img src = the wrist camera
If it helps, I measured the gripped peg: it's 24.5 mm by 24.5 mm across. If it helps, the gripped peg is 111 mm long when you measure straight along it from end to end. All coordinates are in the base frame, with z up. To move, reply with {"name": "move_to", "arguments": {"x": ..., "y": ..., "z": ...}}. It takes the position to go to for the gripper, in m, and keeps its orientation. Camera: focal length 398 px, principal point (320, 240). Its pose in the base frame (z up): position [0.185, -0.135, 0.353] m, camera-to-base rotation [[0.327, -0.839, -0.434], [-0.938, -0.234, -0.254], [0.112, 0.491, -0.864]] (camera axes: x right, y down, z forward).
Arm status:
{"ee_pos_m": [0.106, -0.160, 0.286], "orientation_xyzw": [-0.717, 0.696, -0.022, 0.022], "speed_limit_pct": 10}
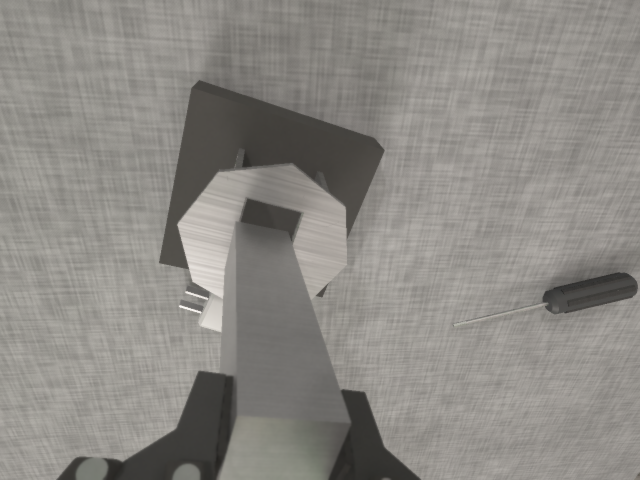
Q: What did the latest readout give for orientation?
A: [-0.717, 0.696, -0.022, 0.022]
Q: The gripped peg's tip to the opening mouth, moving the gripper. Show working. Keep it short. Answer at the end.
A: Now at [0.106, -0.160, 0.286]
Move by [0.009, -0.003, -0.004]
x: 0.106 + 0.009 = 0.115
y: -0.160 - 0.003 = -0.163
z: 0.286 - 0.004 = 0.282
Final answer: {"name": "move_to", "arguments": {"x": 0.115, "y": -0.163, "z": 0.282}}
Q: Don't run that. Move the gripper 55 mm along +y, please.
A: {"name": "move_to", "arguments": {"x": 0.106, "y": -0.105, "z": 0.286}}
